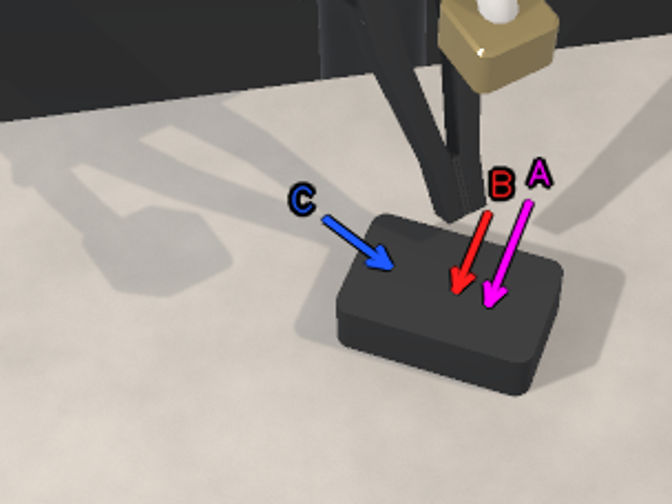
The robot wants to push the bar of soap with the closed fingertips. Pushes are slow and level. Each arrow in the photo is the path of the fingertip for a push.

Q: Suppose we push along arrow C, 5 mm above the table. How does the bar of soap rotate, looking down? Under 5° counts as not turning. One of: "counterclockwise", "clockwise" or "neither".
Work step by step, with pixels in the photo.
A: The push goes from (326, 219) to (388, 266).
In the photo, it goes mostly right.
The center of mass is at (449, 303). Projected to the push's height, it's at (449, 313).
The push's line passes through the center of mass.
Pushing right, through the center of mass, slides it with almost no turn.
Answer: neither
